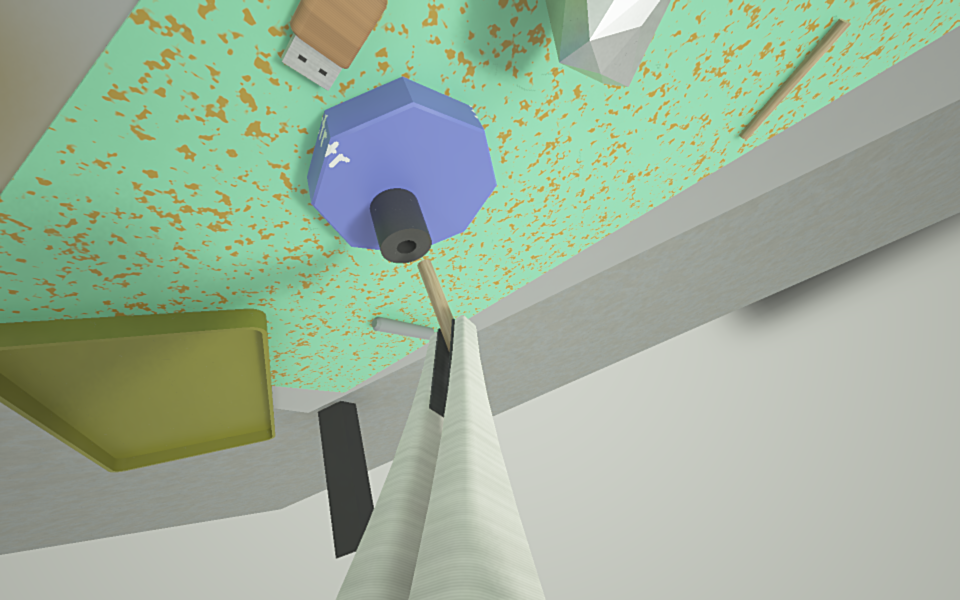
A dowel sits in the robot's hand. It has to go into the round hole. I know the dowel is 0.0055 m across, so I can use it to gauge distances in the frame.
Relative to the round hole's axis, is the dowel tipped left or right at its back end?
Right
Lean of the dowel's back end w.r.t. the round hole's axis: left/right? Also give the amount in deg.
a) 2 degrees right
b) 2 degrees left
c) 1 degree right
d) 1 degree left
a
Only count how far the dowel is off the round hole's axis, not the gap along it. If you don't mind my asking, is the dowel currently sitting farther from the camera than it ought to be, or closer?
farther
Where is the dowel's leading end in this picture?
(424, 264)
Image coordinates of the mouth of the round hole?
(406, 247)
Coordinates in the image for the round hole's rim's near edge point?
(404, 240)
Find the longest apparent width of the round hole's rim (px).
20 px
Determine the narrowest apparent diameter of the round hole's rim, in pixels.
13 px
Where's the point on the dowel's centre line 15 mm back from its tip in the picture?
(436, 296)
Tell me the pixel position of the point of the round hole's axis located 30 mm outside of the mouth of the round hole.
(427, 313)
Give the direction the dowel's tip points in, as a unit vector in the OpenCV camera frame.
[-0.37, -0.81, 0.46]
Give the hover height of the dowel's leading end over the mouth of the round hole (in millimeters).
8.3 mm
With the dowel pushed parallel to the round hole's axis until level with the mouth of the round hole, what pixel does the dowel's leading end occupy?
(418, 247)
